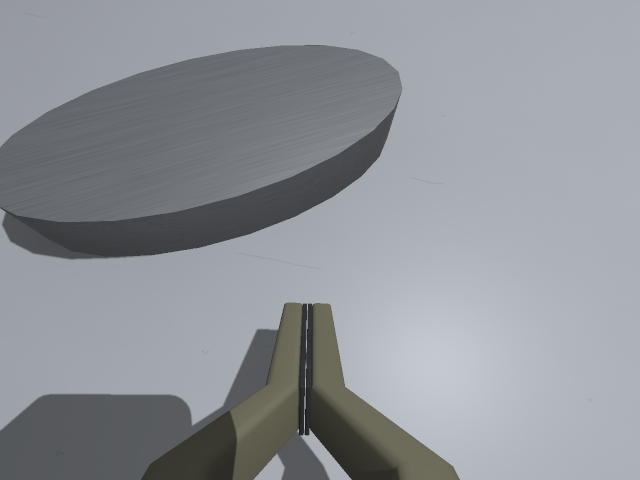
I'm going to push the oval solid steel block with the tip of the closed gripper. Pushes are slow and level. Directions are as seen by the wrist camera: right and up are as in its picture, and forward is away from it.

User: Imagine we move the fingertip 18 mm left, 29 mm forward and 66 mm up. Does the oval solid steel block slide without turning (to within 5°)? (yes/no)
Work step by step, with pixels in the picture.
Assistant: The push goes from [306, 325] to [258, 120].
In the picture, it goes mostly up.
The center of mass is at [219, 147]. Projected to the push's height, it's at [215, 133].
The push's line passes right of the center of mass.
Pushing up, right of the center of mass, turns it counterclockwise.
Answer: no

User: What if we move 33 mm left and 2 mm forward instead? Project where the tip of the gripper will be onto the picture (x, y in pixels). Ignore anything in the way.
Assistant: [190, 324]
